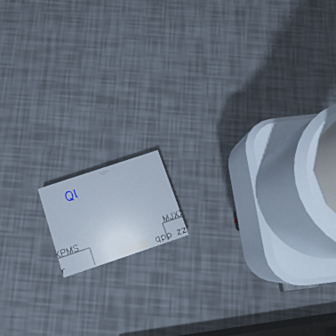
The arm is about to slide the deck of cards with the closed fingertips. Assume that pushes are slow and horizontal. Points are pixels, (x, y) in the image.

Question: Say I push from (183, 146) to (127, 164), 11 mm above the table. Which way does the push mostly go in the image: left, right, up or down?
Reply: left

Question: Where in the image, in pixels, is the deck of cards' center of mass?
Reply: (112, 213)

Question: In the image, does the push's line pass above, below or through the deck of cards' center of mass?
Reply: Above it

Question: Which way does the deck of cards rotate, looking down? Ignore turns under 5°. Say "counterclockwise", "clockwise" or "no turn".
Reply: counterclockwise
